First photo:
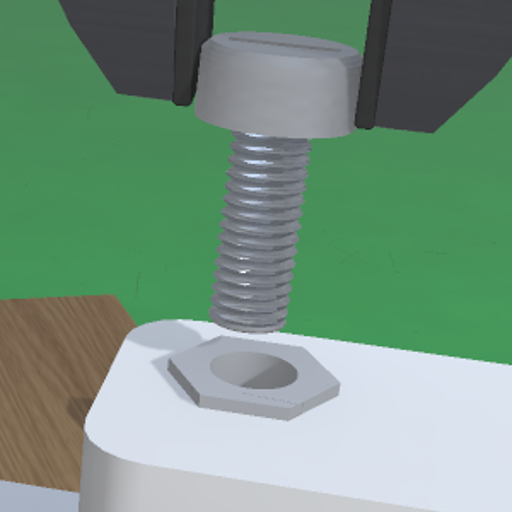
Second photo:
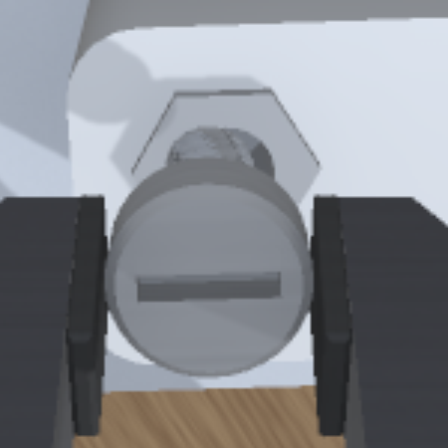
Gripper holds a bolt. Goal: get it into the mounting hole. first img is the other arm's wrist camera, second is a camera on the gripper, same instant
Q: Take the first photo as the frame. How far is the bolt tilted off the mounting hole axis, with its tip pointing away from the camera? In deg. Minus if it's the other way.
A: -4
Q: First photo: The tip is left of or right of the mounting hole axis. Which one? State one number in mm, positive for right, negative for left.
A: -1.3
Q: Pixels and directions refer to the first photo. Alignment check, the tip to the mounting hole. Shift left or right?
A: Right
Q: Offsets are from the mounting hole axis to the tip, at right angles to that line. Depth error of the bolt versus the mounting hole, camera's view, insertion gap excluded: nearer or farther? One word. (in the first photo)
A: farther
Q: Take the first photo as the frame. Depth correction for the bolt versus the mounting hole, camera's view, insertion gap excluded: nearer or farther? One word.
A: nearer
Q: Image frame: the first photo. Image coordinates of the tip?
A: (247, 321)
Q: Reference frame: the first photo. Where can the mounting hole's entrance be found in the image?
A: (253, 370)
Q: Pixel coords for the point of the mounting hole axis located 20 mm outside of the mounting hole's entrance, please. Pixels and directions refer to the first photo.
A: (279, 176)
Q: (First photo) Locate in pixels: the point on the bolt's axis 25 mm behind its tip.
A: (281, 67)
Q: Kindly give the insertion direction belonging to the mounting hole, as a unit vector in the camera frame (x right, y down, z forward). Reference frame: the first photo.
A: [-0.05, 0.87, 0.49]
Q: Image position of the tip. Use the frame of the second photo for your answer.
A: (209, 167)
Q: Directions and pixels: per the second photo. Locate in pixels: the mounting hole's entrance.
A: (226, 172)
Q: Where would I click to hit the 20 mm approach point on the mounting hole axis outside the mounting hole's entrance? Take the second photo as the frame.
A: (228, 270)
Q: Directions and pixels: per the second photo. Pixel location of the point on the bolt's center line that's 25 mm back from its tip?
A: (209, 276)
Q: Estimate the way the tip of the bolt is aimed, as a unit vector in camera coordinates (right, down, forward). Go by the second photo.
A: [0.00, -0.31, 0.95]
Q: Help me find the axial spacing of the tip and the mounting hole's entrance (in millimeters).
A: 4.1 mm
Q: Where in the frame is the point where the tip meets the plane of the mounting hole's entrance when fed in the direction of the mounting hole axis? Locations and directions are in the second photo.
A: (209, 149)
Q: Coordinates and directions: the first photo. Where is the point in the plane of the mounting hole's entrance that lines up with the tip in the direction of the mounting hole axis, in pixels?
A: (242, 358)
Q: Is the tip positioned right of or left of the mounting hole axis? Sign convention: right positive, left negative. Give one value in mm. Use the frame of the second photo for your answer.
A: -1.5
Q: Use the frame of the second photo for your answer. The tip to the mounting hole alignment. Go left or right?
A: Right
